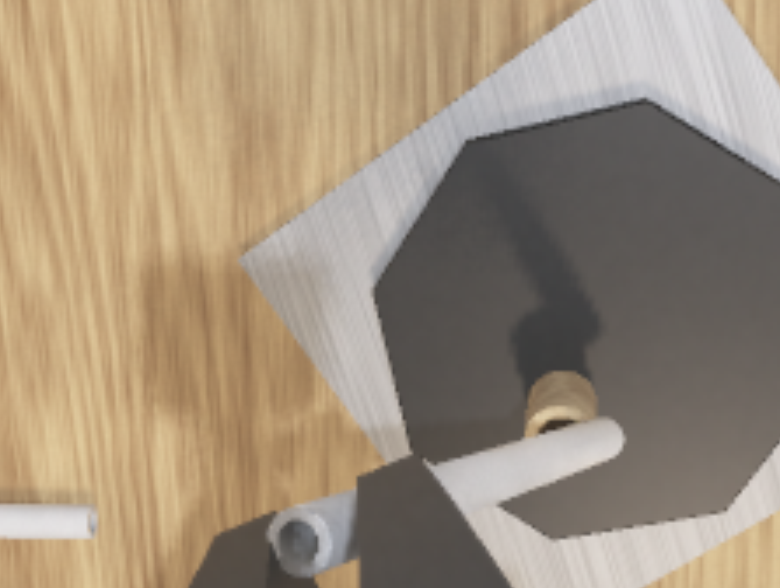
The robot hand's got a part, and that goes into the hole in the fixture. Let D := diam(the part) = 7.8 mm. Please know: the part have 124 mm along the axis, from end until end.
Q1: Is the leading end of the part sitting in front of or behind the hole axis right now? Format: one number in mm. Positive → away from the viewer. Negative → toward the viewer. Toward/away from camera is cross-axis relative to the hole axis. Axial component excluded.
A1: -1
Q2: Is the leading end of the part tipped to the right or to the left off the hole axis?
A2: Right
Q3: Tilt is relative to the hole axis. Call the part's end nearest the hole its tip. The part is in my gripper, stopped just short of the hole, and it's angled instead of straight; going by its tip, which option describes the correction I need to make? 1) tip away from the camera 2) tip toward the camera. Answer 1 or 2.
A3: 2
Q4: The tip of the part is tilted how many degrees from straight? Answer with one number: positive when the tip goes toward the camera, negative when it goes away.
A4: -13°
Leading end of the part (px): (602,438)
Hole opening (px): (560,440)
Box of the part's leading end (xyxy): [581, 417, 623, 459]
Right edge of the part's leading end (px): (623,439)
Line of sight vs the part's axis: 16°
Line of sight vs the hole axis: 18°
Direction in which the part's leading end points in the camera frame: [0.46, -0.07, 0.88]
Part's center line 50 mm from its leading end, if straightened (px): (607,542)
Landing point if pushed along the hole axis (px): (602,436)
